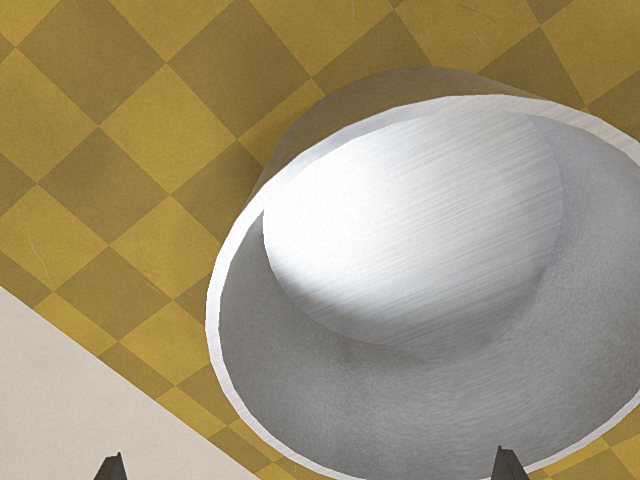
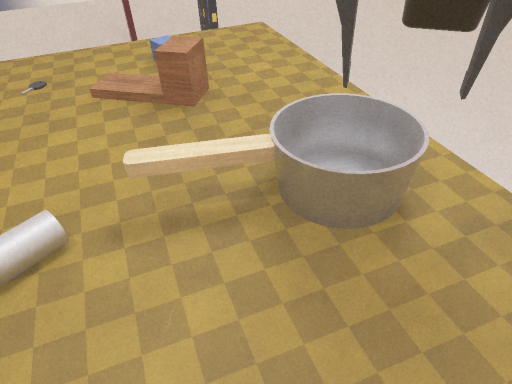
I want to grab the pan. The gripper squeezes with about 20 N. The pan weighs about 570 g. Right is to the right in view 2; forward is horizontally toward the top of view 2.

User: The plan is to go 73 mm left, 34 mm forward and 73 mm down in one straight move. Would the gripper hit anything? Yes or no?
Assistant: Yes
